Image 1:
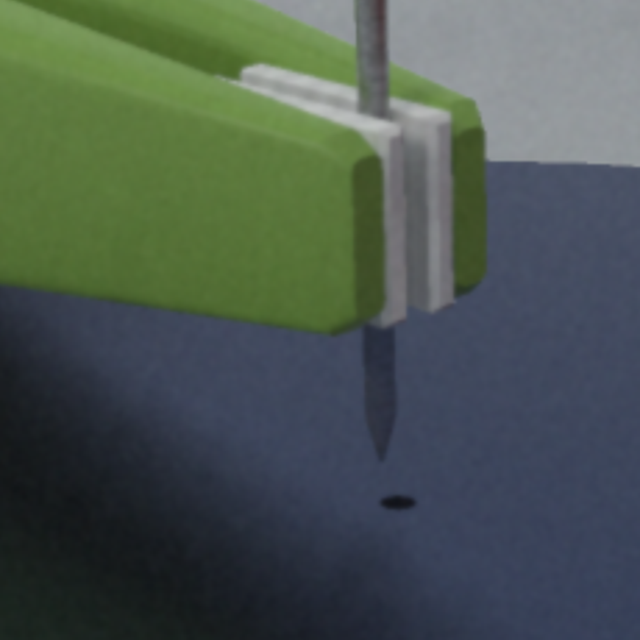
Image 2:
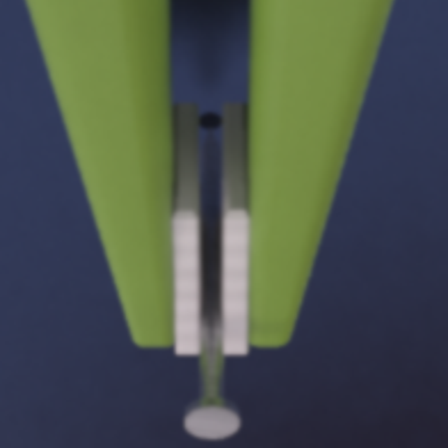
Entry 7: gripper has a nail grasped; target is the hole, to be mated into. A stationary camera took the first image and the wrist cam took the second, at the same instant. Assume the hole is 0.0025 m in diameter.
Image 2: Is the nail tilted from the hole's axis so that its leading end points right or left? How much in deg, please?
right, 1 deg
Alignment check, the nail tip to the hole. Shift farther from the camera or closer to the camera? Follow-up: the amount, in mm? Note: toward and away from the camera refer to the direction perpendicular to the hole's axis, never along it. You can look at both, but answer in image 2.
farther, 1.6 mm
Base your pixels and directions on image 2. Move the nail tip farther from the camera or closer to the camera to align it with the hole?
farther
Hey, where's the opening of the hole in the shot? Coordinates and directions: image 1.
(398, 502)
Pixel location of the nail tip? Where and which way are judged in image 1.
(381, 461)
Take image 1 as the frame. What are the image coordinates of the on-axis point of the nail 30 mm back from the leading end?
(371, 26)
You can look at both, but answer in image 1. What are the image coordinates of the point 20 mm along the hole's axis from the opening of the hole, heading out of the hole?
(398, 218)
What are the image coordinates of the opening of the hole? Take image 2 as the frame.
(210, 121)
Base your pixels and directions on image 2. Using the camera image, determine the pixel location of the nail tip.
(210, 128)
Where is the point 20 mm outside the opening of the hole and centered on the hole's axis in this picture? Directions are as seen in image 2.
(214, 280)
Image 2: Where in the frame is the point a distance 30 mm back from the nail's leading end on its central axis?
(211, 379)
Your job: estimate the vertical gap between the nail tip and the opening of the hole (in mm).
2.6 mm
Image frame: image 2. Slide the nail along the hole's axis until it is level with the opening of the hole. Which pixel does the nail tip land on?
(210, 109)
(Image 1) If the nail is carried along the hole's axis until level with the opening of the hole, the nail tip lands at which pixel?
(381, 496)
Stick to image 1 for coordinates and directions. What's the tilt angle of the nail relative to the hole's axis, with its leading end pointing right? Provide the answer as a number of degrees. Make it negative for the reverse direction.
1
